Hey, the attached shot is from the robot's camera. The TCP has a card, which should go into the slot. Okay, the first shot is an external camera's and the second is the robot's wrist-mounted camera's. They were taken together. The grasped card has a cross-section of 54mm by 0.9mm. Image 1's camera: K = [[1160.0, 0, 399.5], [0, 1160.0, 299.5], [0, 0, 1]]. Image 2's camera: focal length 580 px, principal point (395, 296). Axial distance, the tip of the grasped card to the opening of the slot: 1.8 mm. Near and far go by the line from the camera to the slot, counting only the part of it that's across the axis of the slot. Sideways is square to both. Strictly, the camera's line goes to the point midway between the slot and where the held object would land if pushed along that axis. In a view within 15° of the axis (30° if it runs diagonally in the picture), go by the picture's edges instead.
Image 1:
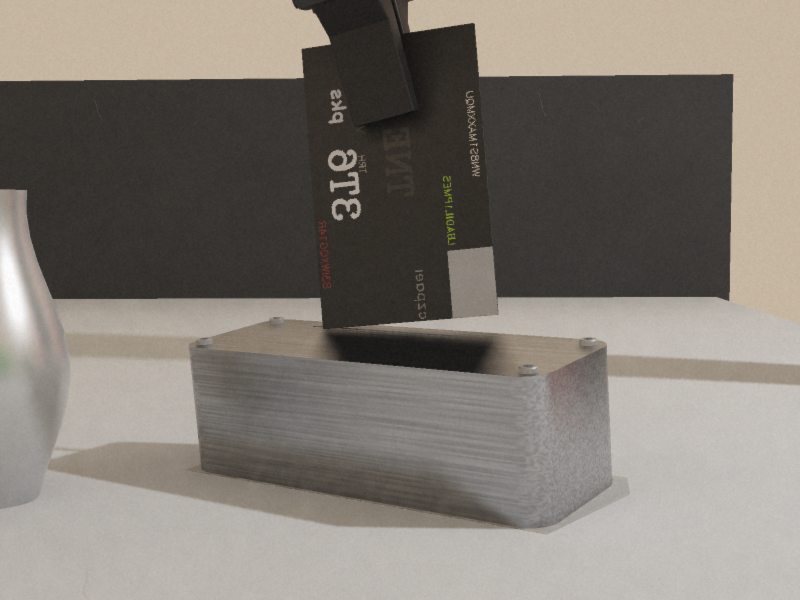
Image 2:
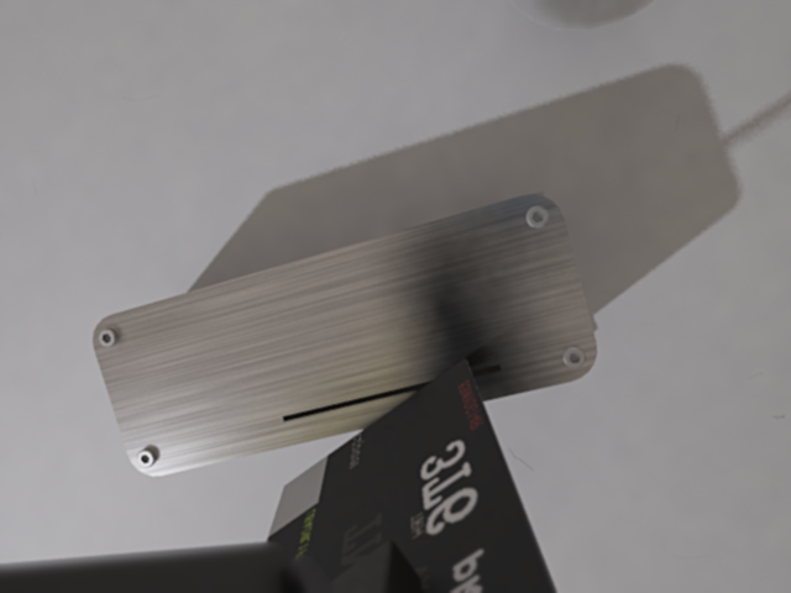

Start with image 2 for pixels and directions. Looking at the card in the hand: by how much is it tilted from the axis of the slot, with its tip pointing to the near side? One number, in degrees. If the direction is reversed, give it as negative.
+1.2

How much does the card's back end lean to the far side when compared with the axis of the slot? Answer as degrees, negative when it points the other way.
+1.2

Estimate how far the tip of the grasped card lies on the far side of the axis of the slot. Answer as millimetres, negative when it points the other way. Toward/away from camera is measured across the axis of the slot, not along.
+7.7

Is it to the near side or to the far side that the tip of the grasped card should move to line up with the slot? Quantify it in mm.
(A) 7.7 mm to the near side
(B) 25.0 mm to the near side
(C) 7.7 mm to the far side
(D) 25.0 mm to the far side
A
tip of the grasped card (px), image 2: (373, 424)
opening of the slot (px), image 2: (388, 394)
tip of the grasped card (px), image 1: (409, 322)
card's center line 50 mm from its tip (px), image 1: (395, 155)
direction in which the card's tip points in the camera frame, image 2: [-0.01, -0.23, 0.97]
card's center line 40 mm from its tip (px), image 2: (367, 528)
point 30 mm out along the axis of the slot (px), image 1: (376, 230)
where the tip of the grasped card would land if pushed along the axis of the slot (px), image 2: (374, 421)
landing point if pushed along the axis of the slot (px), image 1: (409, 328)

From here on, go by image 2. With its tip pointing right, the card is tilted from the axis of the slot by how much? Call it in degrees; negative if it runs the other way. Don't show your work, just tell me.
-11.5
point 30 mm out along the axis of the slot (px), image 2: (361, 438)

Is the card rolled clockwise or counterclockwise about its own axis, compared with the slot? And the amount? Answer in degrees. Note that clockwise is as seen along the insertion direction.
counterclockwise, 20.7°
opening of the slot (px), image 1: (384, 331)

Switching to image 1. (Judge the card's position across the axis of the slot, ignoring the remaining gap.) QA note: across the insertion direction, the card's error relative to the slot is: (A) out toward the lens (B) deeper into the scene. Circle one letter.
B

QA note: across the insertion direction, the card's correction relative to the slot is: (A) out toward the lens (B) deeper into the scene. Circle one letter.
A
